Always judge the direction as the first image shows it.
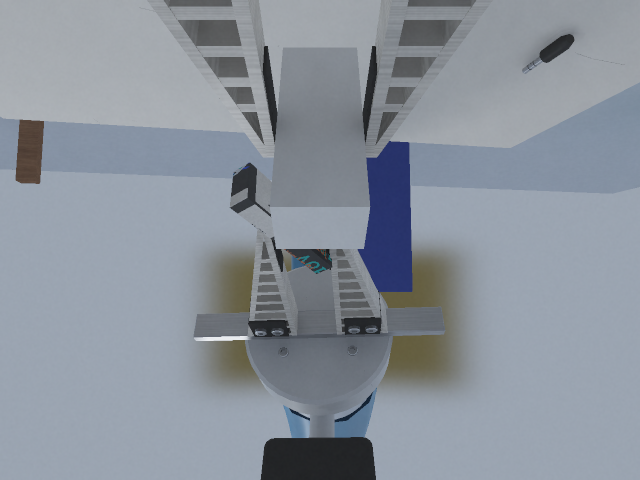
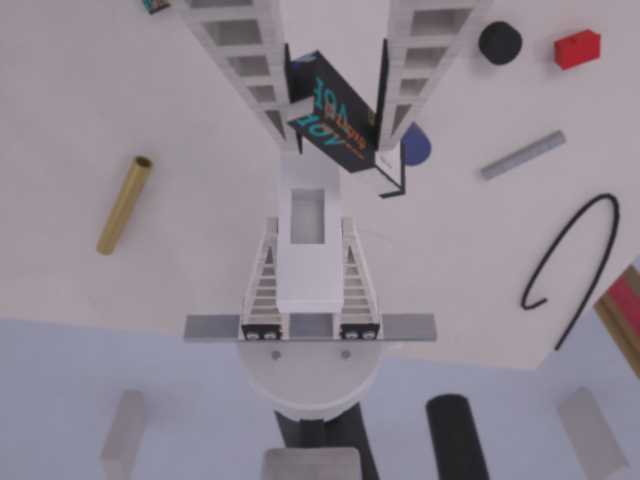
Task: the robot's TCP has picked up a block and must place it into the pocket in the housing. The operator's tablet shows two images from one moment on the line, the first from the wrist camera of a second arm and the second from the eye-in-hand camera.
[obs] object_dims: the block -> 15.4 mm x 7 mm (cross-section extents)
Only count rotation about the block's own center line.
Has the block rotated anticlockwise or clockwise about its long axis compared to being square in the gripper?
anticlockwise

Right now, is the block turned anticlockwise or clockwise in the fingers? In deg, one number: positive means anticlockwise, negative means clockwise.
4
